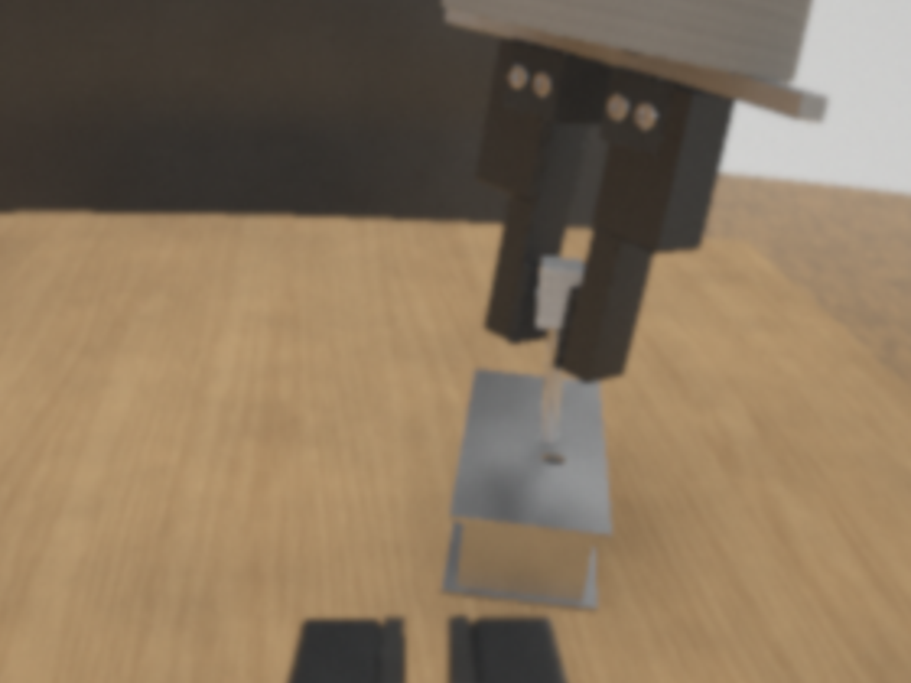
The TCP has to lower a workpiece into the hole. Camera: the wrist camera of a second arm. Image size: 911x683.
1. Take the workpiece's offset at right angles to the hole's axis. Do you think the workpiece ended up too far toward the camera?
No
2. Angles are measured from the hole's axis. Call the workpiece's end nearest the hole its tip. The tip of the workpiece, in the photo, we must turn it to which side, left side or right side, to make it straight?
left
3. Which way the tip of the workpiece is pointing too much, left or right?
It points too much to the right.
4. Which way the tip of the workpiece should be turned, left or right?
It should be turned to the left.
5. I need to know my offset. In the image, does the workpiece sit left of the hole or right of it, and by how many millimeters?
Left of it, 2 mm
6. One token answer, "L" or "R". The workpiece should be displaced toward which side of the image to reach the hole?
R
